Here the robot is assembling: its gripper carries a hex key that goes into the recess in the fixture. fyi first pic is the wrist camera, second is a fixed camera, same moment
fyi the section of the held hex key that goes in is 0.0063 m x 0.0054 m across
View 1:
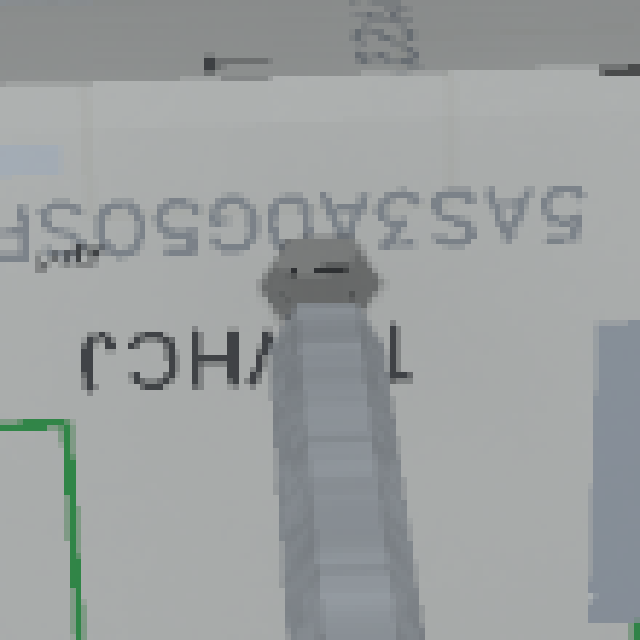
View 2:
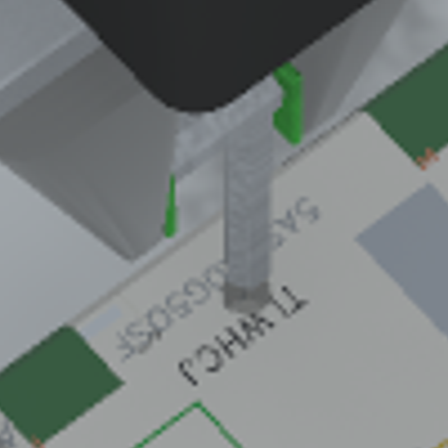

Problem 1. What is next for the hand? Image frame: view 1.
It's lined up and straight, so guide it straight in.
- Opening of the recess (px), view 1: (320, 288)
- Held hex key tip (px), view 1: (326, 344)
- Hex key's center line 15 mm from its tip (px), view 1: (340, 485)
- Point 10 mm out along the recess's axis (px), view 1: (329, 373)
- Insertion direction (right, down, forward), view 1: [-0.02, -0.45, 0.89]
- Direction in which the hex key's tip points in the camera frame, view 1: [-0.02, -0.45, 0.89]
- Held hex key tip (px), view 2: (247, 269)
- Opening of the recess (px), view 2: (246, 292)
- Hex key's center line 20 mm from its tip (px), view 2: (247, 190)
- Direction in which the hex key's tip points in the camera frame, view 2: [0.00, 0.30, 0.95]
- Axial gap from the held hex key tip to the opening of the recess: 6.3 mm
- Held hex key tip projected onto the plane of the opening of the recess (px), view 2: (247, 293)
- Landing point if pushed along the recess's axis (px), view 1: (320, 291)
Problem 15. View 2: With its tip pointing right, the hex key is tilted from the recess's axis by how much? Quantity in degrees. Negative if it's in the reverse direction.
0
